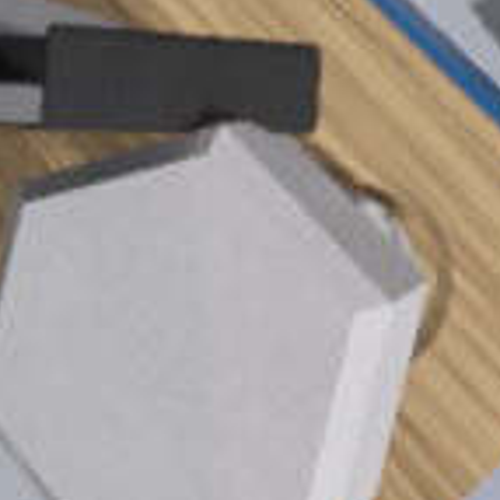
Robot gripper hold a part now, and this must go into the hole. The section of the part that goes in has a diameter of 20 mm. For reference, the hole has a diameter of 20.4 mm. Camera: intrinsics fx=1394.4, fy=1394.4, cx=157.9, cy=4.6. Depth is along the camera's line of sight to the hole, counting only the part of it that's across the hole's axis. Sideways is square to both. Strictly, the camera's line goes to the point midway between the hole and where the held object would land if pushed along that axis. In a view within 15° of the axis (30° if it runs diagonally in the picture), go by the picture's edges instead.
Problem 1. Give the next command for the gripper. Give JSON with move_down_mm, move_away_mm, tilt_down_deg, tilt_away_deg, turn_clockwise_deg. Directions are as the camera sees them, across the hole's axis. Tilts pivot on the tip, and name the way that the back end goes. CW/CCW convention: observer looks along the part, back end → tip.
{"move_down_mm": 0.0, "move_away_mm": 0.0, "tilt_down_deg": 0, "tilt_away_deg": 0, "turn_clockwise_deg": 0}
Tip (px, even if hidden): [332, 277]
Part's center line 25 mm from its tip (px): [262, 309]
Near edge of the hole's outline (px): [424, 235]
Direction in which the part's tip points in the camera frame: [0.37, 0.06, 0.93]
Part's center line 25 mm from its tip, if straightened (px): [263, 308]
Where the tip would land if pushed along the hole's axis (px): [343, 272]
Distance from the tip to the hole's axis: 0.0 mm
